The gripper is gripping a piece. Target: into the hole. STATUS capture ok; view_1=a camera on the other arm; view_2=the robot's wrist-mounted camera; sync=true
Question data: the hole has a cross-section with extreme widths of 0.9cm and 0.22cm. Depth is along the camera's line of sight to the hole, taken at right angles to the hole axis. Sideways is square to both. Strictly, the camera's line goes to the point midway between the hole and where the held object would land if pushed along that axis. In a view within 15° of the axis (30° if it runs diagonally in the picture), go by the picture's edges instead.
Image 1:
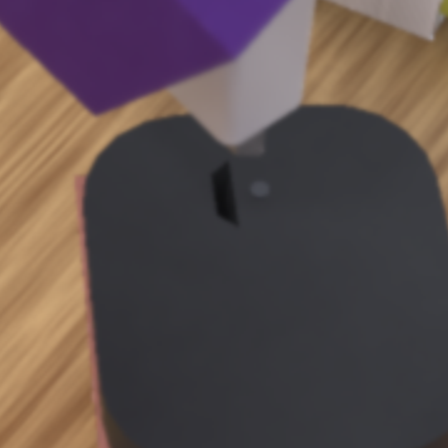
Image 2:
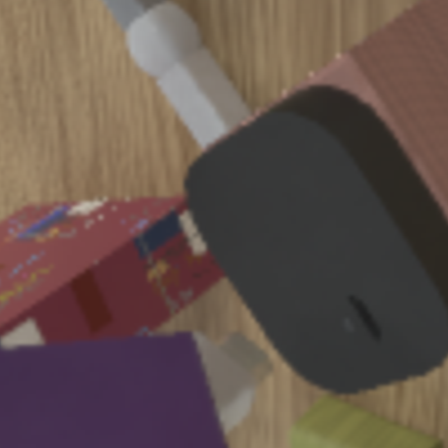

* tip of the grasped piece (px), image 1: (225, 132)
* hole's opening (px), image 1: (223, 194)
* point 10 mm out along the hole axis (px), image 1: (227, 134)
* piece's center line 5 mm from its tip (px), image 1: (228, 96)
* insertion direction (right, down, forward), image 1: [-0.02, 0.46, 0.89]
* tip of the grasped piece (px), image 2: (252, 347)
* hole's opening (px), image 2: (366, 317)
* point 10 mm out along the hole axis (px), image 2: (325, 356)
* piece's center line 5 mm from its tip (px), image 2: (227, 368)
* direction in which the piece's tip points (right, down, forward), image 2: [0.72, -0.38, 0.58]
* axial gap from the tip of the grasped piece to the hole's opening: 20 mm
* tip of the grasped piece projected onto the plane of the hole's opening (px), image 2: (343, 268)
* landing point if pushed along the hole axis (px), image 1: (217, 257)

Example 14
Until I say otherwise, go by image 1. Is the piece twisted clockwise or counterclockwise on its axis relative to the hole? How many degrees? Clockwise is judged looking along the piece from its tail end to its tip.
counterclockwise, 33 degrees

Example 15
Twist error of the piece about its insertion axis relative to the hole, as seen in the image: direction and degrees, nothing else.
counterclockwise 33°

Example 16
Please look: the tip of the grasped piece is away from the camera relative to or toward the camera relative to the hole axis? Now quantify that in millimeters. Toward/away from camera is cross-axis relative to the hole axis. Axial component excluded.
toward, 8 mm

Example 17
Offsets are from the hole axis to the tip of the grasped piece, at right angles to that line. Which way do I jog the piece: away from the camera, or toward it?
away

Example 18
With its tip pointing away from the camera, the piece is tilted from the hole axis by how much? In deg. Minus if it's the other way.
0
